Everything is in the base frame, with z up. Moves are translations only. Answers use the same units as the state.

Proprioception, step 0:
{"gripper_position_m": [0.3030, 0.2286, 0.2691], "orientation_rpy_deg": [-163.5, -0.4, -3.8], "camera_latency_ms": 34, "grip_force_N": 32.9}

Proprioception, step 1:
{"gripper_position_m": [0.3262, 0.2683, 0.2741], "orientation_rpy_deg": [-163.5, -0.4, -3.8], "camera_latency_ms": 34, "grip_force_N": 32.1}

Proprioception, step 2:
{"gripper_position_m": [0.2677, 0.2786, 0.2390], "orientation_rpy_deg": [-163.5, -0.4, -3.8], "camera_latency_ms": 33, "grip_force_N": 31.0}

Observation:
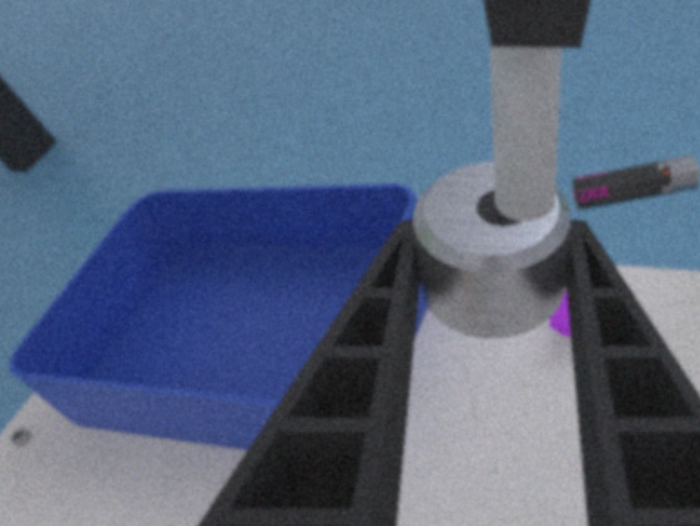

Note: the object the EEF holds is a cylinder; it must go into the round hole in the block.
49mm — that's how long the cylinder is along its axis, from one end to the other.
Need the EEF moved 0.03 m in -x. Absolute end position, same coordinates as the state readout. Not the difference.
[0.2377, 0.2786, 0.2390]
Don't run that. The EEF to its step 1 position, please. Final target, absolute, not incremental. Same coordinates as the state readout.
[0.3262, 0.2683, 0.2741]
